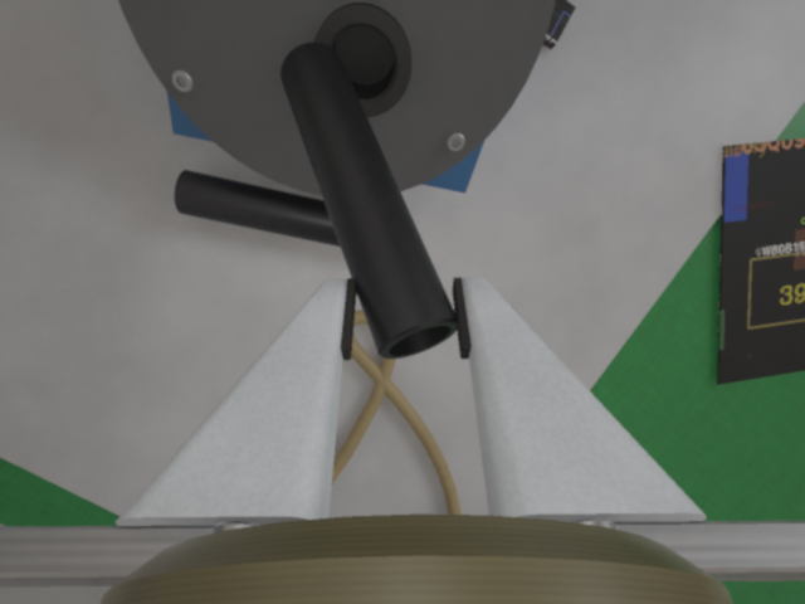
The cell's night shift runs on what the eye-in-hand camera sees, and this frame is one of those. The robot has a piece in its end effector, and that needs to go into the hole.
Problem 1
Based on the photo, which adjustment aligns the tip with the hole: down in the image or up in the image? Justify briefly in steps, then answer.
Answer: Tip at (312, 73), hole at (362, 65)
Gap along the axis ≈ 11.7 mm
Pushed straight in, it lands at (317, 63)
Its miss has a component of 2.6 px up in the image
Scale that way ≈ 3.62 px/mm
Offset = 2.6 / 3.62 = 0.7 mm
Final answer: Down
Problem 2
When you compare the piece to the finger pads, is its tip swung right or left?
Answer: Left
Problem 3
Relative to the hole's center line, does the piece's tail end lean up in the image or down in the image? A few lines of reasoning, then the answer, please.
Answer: Tip at (312, 73)
50 mm back along its center line: (365, 206)
If it were straight, that would be at (277, 143)
The difference has a component of 76.9 px down in the image
At about 4.2 px/mm, that's 76.9 / 4.2 = 18.3 mm
Its tail end leans asin(18.3 / 50) = 21° that way, so its tip points up in the image
Final answer: Down
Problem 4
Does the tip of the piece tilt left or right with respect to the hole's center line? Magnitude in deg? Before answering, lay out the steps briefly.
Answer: Tip at (312, 73)
50 mm back along its center line: (365, 206)
If it were straight, that would be at (277, 143)
The difference has a component of 74.6 px right
At about 4.45 px/mm, that's 74.6 / 4.45 = 16.8 mm
Its tail end leans asin(16.8 / 50) = 20° that way, so its tip points left
Final answer: Left, 20 degrees
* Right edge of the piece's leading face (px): (342, 66)
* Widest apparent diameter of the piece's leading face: 63 px
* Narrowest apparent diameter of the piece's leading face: 59 px
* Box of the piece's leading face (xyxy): [280, 42, 343, 101]
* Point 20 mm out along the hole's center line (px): (357, 85)
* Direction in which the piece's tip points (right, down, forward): [-0.34, -0.86, 0.38]
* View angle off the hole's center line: 14 degrees
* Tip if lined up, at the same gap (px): (359, 76)
